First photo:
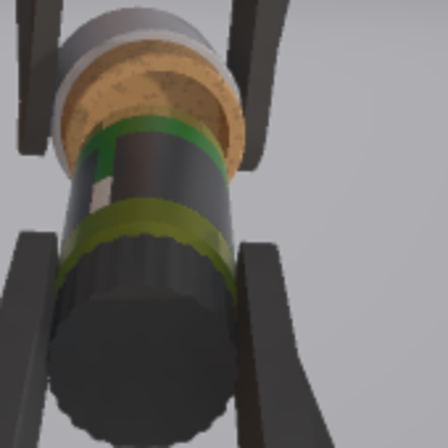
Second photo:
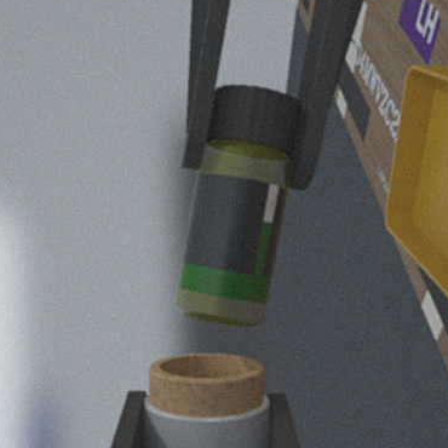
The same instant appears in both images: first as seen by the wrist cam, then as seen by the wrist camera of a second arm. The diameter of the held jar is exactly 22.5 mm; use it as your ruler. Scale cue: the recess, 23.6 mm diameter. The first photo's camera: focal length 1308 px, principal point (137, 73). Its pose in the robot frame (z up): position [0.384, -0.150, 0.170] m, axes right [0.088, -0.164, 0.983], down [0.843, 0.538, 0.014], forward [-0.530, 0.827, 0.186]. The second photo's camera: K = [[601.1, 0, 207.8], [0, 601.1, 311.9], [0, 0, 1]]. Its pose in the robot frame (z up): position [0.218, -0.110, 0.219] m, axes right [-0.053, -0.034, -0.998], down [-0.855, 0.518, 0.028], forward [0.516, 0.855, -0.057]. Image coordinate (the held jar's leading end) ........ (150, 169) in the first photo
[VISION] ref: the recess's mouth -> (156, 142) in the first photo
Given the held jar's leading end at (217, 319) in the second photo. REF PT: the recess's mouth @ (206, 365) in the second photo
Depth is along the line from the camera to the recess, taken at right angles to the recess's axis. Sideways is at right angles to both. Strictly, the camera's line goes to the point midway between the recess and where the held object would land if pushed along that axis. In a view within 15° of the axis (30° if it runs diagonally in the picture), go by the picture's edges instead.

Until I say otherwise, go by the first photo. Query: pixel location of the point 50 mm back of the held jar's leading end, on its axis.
(143, 350)
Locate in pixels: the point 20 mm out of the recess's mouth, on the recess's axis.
(179, 190)
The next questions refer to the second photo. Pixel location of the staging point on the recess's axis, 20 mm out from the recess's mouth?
(206, 286)
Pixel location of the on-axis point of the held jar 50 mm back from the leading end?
(254, 115)
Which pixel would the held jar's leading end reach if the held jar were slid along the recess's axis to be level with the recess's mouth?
(217, 365)
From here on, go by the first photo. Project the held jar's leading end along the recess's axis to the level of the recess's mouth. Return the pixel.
(138, 142)
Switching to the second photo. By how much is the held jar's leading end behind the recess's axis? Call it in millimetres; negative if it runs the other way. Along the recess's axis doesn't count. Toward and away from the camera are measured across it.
0.3
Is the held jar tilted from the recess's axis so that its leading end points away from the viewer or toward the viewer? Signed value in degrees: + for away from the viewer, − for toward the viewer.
-4
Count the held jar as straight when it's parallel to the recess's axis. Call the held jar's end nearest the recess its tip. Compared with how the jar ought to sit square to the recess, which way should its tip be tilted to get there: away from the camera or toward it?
Away from the camera
